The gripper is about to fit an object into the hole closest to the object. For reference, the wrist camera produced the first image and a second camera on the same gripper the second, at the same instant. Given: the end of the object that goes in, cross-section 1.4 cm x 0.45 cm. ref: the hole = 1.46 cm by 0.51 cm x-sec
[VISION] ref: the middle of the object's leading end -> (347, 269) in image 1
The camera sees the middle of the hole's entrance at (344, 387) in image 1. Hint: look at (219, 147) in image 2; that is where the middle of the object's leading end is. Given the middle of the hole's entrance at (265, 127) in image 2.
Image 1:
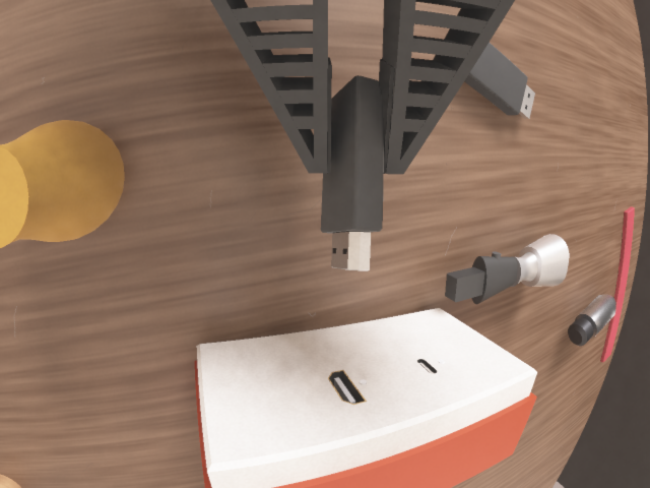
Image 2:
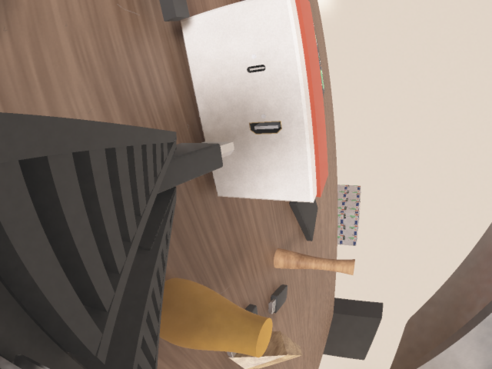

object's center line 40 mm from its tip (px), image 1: (352, 112)
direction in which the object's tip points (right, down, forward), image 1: [-0.04, 1.00, -0.01]
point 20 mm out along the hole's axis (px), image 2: (247, 141)
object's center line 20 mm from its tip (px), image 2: (174, 163)
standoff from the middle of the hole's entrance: 31 mm
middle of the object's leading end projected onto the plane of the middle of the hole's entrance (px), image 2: (253, 124)
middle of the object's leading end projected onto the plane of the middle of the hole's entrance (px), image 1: (342, 374)
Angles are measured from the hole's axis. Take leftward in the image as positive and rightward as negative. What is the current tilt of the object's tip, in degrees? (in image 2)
-15°
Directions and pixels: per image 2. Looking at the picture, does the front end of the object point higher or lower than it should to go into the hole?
lower
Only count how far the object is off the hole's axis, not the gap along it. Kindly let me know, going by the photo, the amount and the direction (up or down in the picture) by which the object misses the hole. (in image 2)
Up, 1 mm
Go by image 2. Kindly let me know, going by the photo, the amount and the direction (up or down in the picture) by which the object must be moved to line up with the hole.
Down, 1 mm
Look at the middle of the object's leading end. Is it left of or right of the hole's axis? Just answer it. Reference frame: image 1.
left
